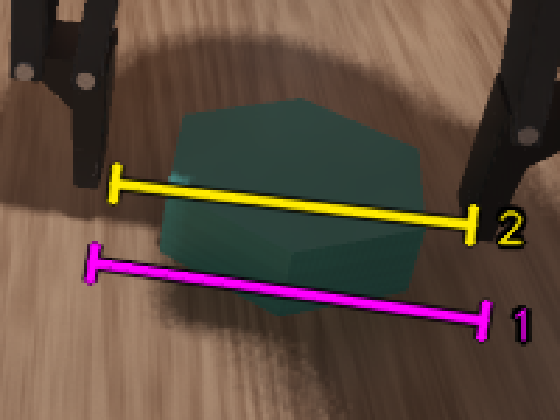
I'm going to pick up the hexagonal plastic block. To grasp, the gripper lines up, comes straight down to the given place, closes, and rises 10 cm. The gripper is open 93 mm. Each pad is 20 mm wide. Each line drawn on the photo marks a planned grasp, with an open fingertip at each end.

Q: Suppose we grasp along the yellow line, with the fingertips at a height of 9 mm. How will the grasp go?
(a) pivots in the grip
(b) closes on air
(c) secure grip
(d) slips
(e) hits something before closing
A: c
